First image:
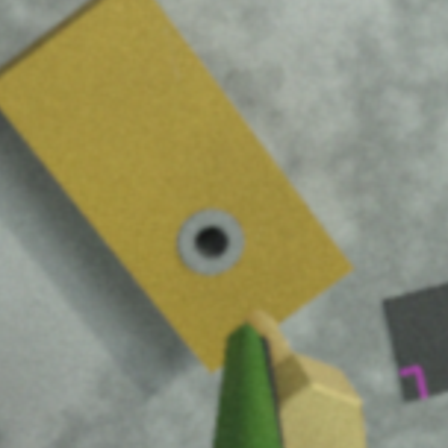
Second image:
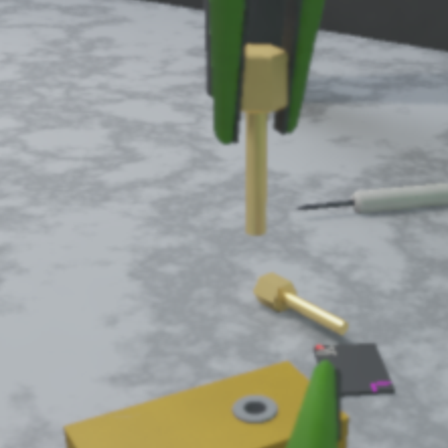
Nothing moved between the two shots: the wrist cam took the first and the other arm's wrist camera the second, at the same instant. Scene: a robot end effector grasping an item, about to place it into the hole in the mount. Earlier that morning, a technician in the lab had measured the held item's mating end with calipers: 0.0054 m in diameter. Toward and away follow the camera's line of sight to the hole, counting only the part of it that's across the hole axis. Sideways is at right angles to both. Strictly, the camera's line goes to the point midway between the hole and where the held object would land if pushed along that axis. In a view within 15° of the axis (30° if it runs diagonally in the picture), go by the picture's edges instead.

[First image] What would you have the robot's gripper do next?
It's lined up and straight, so guide it straight in.
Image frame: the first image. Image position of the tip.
[257, 327]
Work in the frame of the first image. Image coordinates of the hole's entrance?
[211, 243]
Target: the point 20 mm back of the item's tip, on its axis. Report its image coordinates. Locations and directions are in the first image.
[280, 369]
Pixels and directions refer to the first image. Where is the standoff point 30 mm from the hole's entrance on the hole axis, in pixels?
[233, 284]
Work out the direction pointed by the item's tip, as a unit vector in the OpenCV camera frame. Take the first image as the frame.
[-0.11, -0.21, 0.97]
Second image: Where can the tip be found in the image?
[256, 231]
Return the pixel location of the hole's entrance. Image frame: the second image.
[255, 407]
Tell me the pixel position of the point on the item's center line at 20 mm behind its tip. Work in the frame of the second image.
[256, 156]
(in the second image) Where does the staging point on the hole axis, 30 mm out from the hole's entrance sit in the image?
[255, 317]
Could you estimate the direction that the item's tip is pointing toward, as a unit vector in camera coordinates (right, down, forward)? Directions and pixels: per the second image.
[-0.05, 0.86, 0.51]
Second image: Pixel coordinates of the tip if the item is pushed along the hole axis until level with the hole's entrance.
[255, 407]
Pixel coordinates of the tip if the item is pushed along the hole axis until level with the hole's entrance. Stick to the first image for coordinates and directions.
[211, 242]
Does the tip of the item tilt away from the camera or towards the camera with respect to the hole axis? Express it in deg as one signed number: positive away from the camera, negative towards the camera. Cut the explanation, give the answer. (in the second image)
0
